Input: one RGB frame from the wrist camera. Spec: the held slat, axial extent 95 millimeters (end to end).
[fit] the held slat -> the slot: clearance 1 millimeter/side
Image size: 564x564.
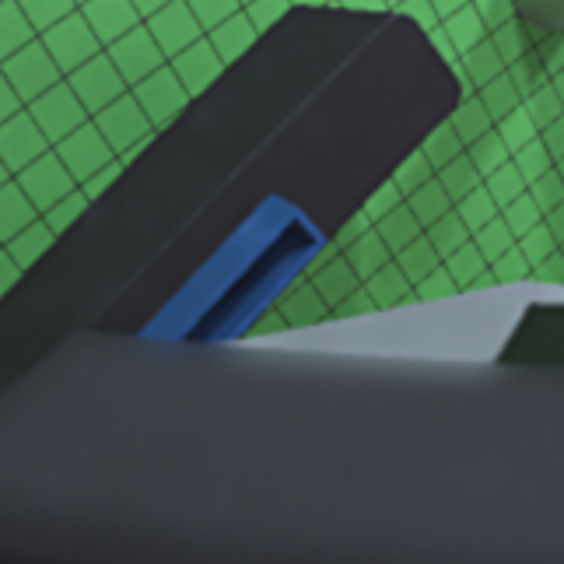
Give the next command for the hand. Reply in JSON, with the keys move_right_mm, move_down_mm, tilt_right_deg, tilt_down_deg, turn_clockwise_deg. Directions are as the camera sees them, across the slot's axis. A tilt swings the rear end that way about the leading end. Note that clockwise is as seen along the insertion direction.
{"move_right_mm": -22.0, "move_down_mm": 10.5, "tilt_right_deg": 3, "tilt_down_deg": 11, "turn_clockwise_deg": -38}
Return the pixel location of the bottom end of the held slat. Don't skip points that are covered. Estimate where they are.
(365, 330)
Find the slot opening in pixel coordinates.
(190, 353)
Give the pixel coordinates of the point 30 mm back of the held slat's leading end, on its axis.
(447, 350)
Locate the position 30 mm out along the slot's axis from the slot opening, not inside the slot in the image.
(249, 408)
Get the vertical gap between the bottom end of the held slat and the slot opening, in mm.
32.6 mm
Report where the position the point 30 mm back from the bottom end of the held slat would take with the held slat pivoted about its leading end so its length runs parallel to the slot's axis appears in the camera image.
(458, 386)
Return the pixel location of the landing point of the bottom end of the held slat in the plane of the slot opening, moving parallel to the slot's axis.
(288, 282)
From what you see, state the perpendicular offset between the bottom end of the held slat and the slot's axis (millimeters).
24.4 mm
